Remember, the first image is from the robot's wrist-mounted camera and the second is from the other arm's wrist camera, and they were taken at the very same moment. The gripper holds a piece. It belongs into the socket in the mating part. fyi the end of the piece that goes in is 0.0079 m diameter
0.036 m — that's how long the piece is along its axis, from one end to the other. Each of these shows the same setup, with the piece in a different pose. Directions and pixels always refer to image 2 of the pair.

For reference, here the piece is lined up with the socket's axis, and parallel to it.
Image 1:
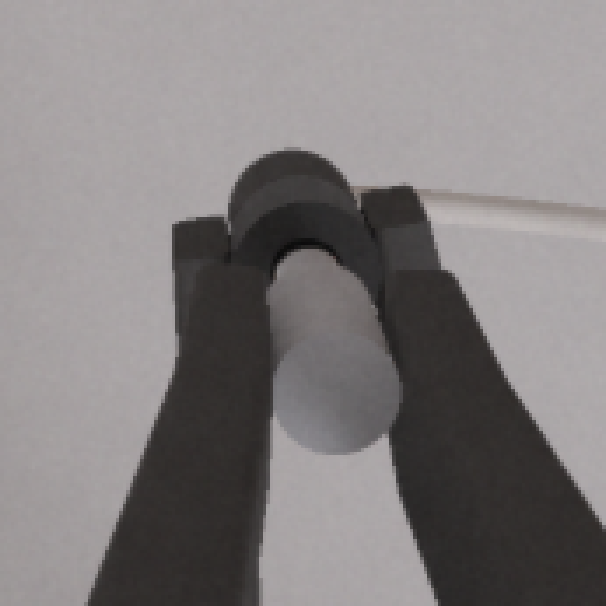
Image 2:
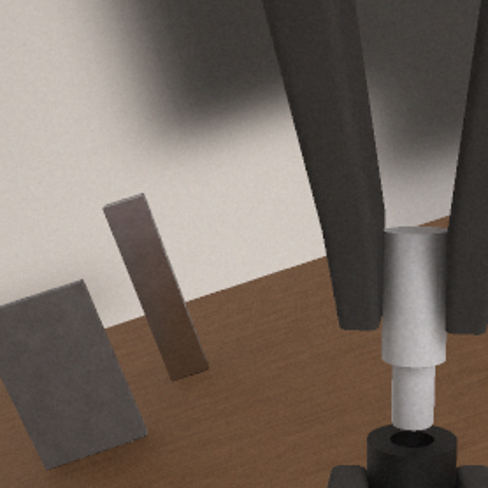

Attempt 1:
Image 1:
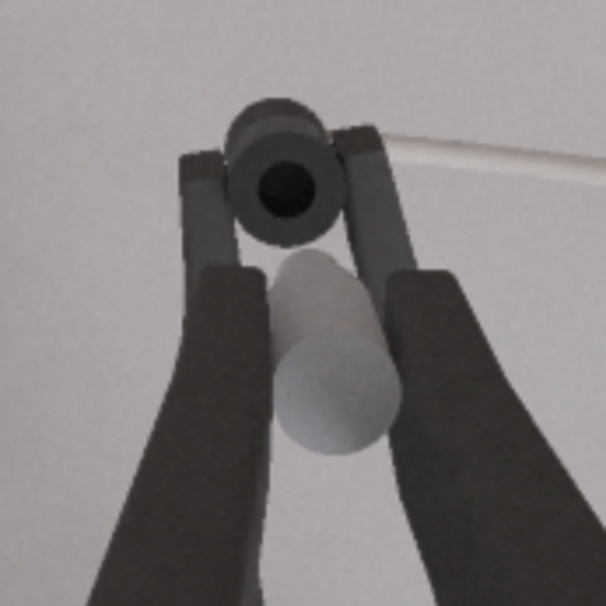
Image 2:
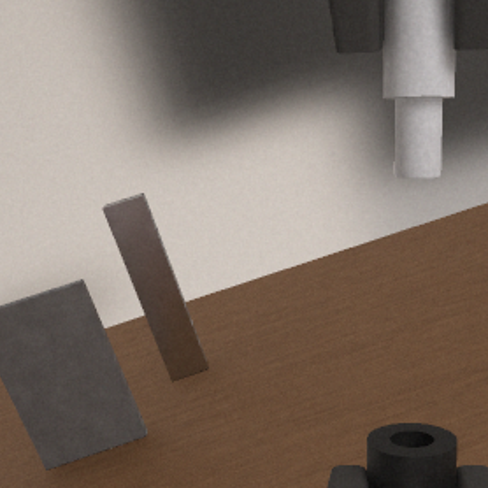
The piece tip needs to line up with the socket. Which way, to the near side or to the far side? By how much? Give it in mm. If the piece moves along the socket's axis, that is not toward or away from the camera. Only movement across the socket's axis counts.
0.2 mm to the near side
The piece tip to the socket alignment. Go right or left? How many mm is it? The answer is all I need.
0.0 mm
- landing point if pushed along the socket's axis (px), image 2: [412, 438]
